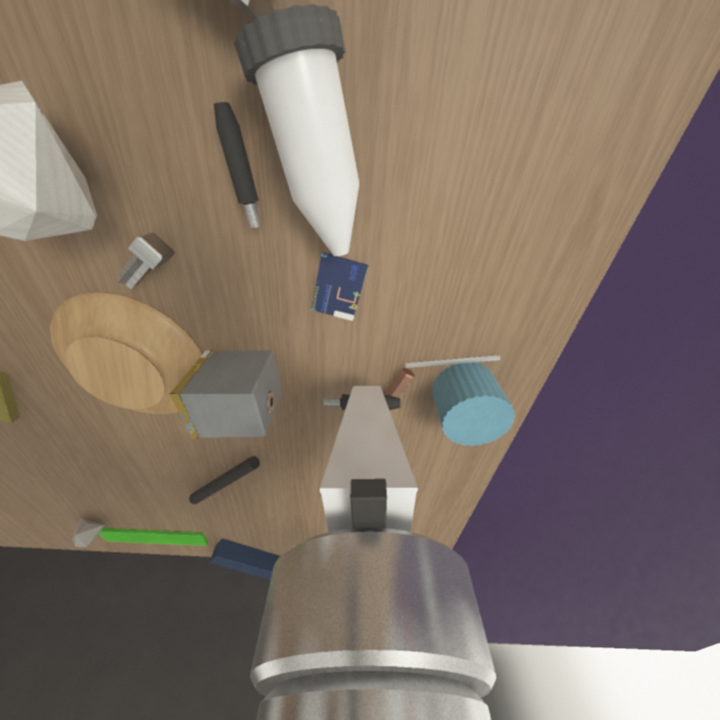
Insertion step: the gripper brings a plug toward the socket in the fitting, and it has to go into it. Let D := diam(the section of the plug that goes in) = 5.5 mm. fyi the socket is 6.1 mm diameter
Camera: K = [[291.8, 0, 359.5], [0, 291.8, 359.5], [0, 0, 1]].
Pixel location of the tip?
(322, 401)
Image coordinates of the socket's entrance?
(271, 401)
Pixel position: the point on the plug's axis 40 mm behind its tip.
(392, 402)
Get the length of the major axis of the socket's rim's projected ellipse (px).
11 px
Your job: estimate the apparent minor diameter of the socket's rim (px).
3 px
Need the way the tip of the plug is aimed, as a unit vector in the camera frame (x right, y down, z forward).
[-1.00, -0.02, 0.02]
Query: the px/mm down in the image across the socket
1.7
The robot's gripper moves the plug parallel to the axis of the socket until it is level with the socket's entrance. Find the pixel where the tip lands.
(270, 401)
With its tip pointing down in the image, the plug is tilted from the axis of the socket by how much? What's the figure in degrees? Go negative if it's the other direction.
-1
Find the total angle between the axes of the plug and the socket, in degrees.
1°
